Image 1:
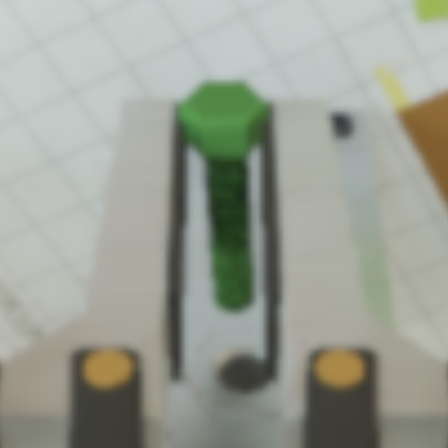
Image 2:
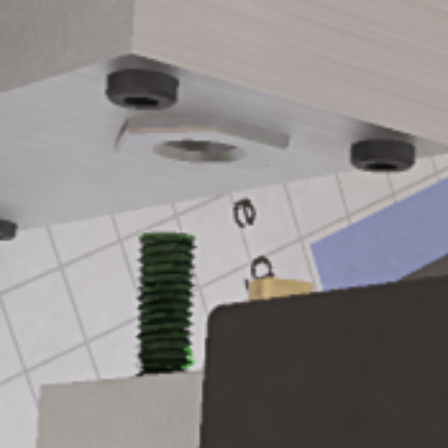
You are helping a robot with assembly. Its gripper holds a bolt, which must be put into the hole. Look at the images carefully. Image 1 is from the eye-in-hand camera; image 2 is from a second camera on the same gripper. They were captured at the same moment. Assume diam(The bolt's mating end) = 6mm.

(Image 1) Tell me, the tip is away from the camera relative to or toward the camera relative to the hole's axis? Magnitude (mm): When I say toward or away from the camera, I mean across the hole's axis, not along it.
6 mm away

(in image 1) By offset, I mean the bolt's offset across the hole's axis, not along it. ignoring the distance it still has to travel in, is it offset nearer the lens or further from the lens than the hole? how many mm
further from the lens, 6 mm

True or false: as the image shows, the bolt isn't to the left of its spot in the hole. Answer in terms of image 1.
False

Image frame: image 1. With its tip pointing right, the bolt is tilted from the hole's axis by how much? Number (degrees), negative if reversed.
3
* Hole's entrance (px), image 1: (245, 368)
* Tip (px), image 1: (234, 299)
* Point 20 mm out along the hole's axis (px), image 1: (246, 259)
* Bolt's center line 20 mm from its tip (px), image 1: (227, 184)
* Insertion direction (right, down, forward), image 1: [0.00, 0.78, 0.62]
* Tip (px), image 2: (167, 235)
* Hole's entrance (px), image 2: (199, 151)
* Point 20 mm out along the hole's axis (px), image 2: (185, 357)
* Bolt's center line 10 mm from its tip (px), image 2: (164, 335)
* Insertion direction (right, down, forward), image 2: [0.07, -1.00, 0.03]
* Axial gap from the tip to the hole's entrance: 7 mm
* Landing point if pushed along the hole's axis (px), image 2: (172, 162)
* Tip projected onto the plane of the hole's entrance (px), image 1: (234, 338)
